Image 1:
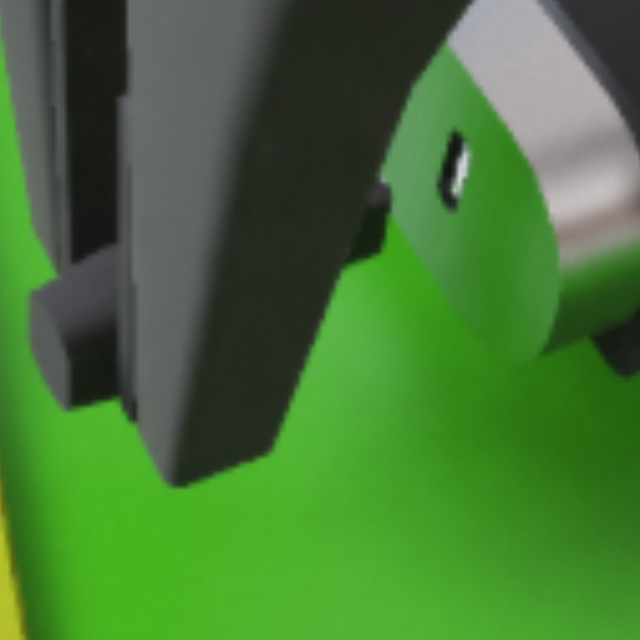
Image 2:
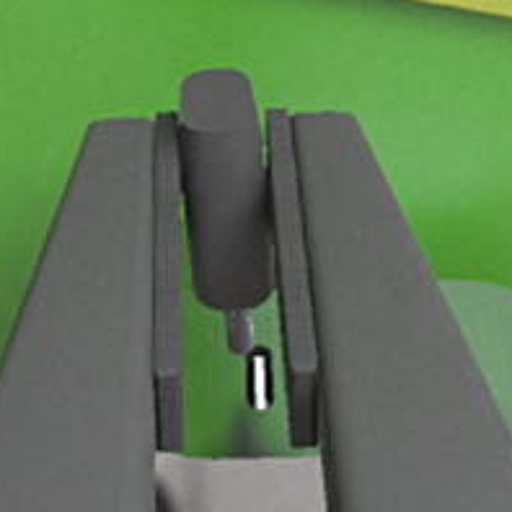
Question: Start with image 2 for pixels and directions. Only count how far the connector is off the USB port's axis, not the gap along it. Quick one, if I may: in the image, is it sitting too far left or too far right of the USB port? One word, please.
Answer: left

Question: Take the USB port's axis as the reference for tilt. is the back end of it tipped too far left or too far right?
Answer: left

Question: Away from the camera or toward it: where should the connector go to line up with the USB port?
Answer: Away from it
